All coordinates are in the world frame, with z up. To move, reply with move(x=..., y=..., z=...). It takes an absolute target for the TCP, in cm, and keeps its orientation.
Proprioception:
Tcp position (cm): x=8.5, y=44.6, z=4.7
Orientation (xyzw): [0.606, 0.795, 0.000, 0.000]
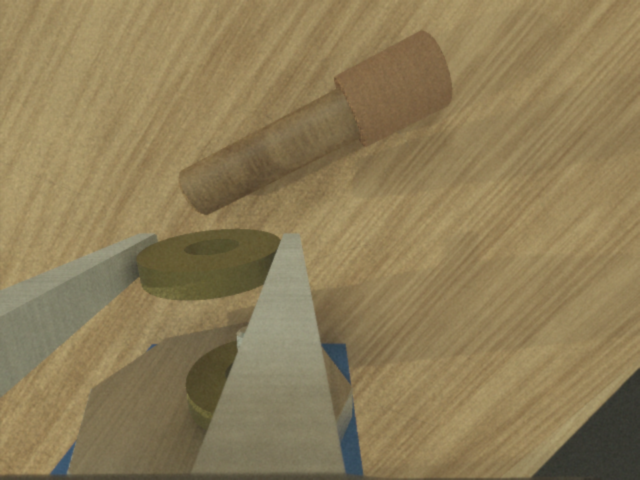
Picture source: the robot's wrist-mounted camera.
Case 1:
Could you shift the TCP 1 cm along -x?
move(x=7.5, y=44.6, z=4.7)
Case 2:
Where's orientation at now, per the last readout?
[0.606, 0.795, 0.000, 0.000]
